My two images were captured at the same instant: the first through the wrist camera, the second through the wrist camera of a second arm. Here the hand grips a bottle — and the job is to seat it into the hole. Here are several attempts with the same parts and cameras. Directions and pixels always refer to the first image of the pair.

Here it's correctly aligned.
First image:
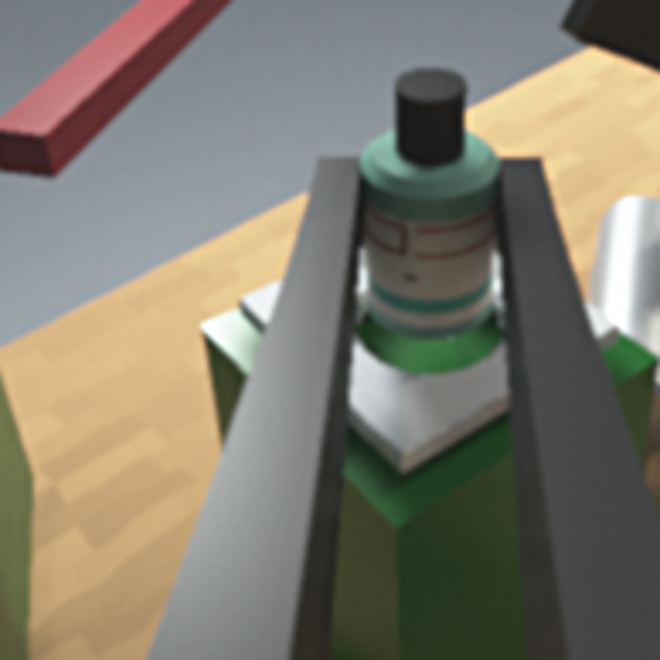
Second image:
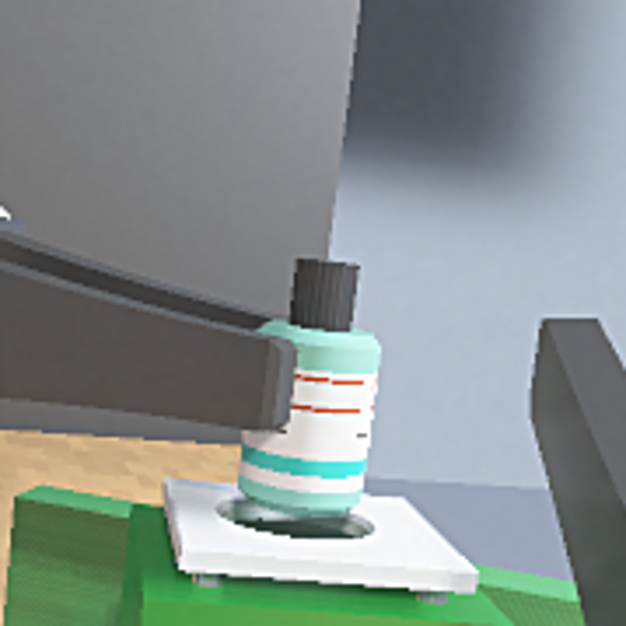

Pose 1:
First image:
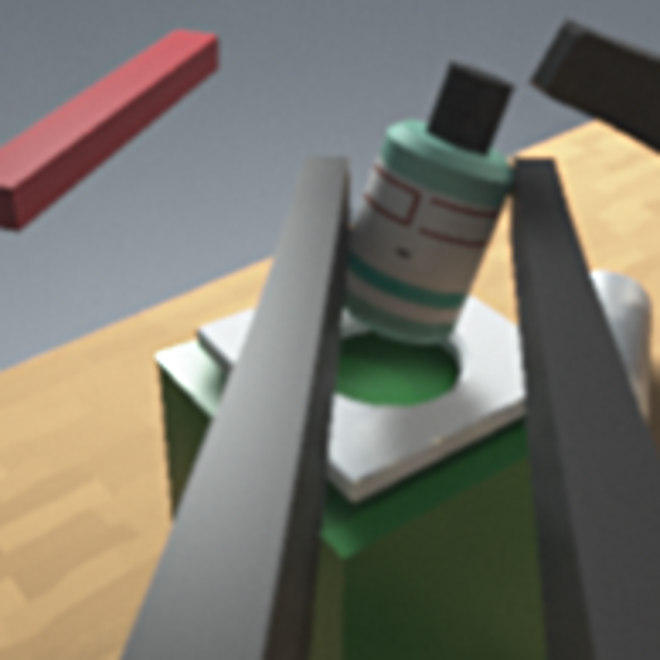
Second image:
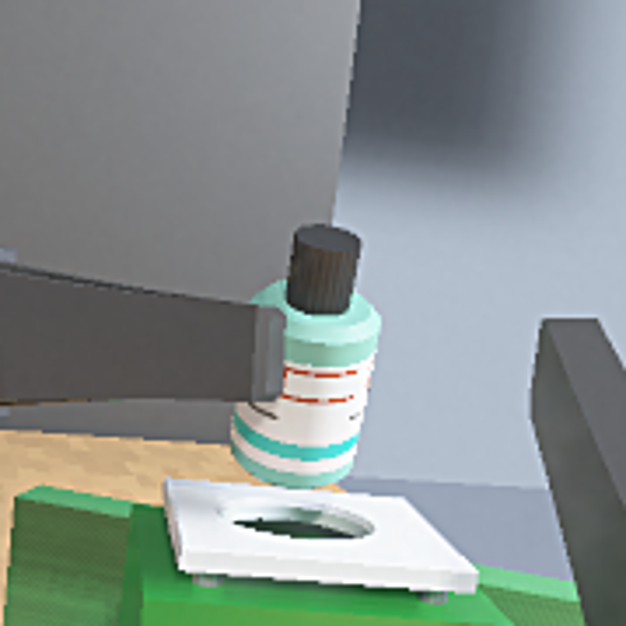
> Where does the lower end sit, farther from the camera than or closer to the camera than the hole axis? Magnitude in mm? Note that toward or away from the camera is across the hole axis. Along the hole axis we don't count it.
closer, 3 mm
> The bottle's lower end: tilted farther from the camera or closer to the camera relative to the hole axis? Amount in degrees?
closer, 12°
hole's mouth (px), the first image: [388, 354]
